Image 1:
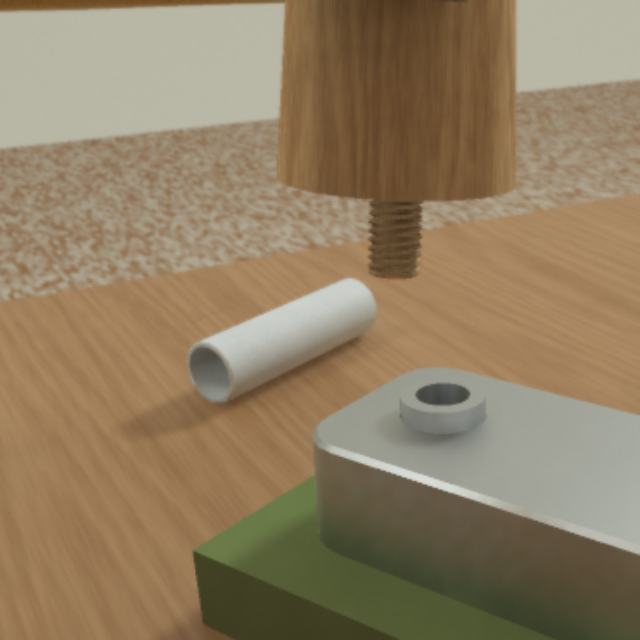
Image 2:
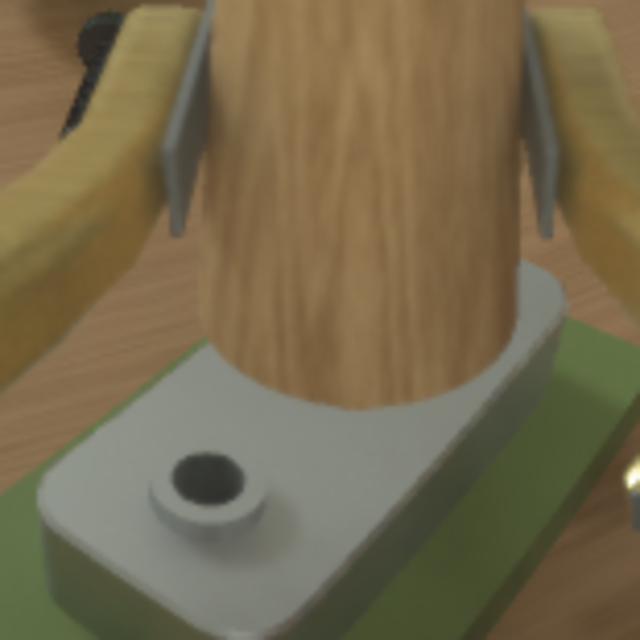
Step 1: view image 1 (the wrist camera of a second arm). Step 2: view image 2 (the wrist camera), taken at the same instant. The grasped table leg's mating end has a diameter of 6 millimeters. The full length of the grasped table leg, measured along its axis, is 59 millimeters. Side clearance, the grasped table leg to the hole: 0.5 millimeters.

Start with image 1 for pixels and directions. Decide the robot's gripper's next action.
Swing the grasped table leg's top 3° left and 4° toward the camera, pivoting on its lower end. Shift the grasped table leg 5 mm right and 12 mm away from the camera. Then guide it straight in.
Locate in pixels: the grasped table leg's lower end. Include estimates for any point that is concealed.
(394, 273)
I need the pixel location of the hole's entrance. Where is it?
(442, 394)
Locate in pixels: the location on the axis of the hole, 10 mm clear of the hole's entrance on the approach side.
(441, 321)
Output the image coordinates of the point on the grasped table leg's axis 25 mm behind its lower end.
(400, 30)
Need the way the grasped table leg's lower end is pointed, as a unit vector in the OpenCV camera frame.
[-0.04, 0.92, 0.39]
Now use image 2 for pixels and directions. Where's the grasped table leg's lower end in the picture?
(354, 389)
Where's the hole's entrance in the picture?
(208, 479)
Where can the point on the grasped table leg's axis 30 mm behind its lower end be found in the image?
(365, 92)
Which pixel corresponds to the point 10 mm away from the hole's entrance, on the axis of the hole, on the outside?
(211, 413)
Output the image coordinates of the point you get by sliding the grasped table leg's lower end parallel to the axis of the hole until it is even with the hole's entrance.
(333, 528)
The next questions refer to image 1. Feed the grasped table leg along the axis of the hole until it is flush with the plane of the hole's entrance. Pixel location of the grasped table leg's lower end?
(399, 436)
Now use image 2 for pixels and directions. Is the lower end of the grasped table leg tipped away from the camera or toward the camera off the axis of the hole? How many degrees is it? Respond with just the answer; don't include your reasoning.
toward, 3°
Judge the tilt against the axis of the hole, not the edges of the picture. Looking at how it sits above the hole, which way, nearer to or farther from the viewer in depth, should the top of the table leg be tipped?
Toward the viewer
